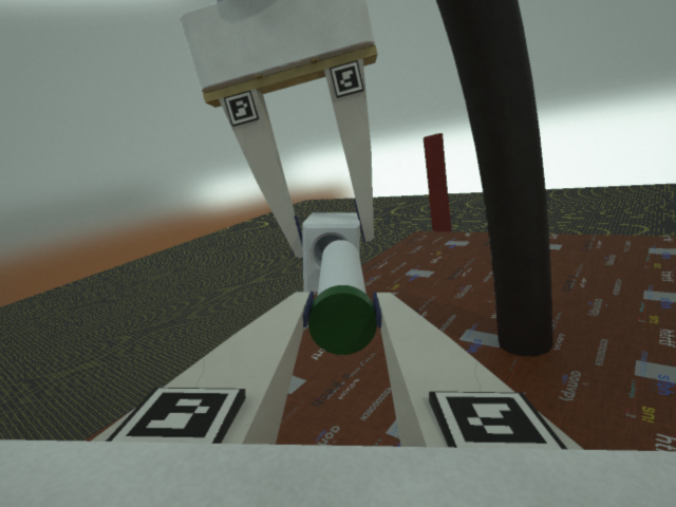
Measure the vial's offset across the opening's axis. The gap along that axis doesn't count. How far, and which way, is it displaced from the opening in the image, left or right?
5.9 mm right
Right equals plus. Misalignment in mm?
5.9 mm
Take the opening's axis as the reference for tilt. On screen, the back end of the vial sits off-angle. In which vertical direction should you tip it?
Up
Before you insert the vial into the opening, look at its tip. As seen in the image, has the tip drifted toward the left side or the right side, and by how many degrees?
The left side, 1.7 degrees
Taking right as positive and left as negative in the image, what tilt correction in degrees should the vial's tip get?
1.7°
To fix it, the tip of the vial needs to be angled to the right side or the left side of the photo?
It needs to be angled to the right side.
